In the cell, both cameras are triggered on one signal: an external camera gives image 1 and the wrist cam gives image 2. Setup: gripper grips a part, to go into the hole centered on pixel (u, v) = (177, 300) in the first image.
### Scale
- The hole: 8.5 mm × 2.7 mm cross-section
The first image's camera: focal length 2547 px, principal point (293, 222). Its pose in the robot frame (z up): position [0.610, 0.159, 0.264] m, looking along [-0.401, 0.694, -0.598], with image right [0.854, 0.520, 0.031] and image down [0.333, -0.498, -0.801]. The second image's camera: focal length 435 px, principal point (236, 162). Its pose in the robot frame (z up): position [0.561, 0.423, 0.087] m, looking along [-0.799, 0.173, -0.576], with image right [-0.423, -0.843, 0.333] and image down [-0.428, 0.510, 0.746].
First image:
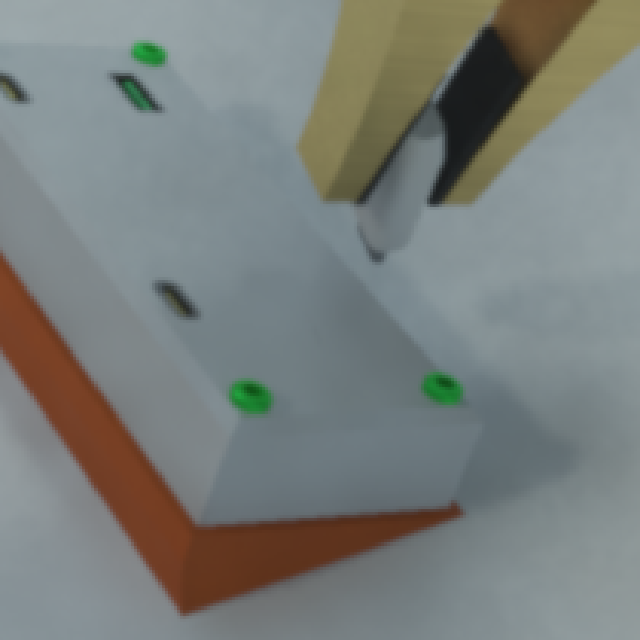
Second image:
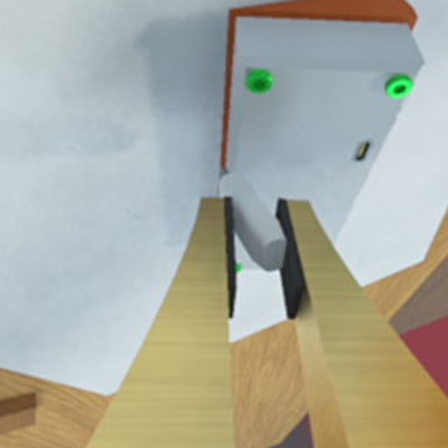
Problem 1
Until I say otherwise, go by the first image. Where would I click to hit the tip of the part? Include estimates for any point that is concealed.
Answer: (370, 243)

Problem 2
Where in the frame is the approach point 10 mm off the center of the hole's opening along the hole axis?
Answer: (195, 245)

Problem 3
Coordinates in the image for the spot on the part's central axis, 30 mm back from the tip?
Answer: (410, 138)

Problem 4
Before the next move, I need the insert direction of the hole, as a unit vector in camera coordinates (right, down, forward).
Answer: [-0.30, 0.84, 0.45]

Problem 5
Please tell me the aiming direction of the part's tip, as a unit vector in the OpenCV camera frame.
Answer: [-0.18, 0.55, 0.82]

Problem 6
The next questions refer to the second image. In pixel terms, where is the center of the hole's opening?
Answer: (362, 151)

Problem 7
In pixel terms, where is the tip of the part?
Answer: (223, 179)

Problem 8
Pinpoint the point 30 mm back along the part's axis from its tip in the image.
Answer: (263, 239)

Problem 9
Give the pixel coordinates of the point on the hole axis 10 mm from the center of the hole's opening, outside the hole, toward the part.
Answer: (369, 178)

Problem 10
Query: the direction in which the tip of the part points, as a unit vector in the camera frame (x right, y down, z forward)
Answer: [-0.36, -0.46, 0.81]

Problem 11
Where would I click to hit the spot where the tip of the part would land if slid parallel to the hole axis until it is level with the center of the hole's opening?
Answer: (223, 169)

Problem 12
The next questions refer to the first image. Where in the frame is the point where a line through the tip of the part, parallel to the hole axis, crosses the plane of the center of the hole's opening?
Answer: (363, 261)

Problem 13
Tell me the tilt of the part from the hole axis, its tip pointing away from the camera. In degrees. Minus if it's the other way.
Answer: +29

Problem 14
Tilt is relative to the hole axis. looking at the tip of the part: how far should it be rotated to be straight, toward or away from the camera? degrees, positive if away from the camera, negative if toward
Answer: -29°

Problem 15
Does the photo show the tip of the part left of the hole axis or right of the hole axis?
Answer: right

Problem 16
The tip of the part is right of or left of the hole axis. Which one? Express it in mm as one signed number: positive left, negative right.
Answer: -25.5

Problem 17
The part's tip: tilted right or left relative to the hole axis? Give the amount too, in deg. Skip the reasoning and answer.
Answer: right, 1°

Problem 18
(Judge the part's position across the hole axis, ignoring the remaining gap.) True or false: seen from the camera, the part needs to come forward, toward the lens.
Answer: True

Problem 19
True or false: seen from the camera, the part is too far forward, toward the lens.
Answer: False

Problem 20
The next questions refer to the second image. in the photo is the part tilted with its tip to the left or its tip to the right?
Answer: left

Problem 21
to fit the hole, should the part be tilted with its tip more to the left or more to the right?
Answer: right
